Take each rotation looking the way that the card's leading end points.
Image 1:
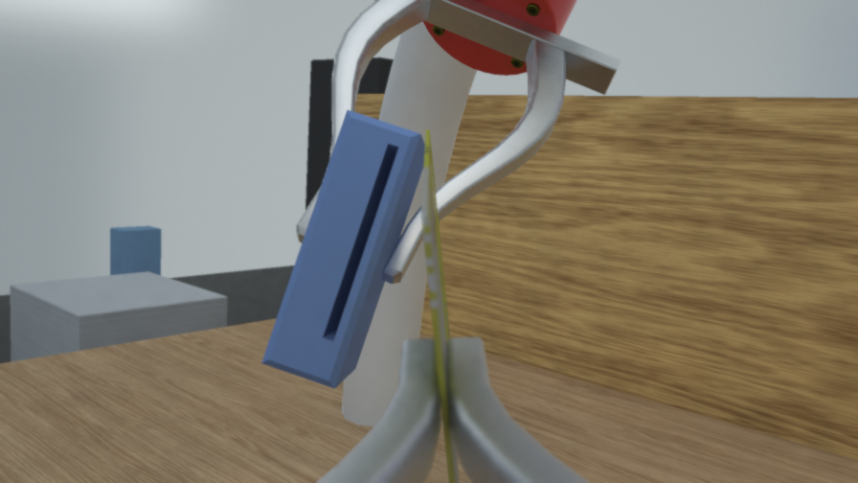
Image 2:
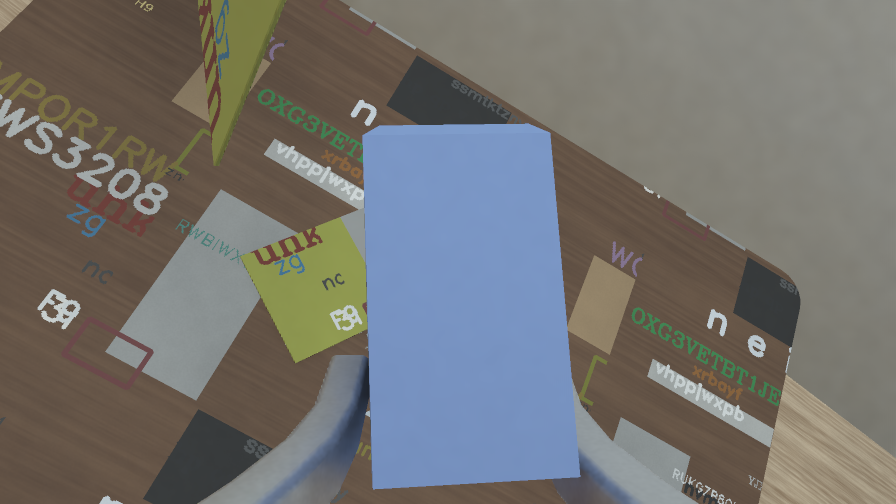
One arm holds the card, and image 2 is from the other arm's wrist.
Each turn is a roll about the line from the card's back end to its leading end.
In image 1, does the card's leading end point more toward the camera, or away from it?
Away
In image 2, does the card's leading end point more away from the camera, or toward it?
Toward
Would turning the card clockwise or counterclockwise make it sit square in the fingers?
Clockwise
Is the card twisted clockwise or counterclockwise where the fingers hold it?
Counterclockwise
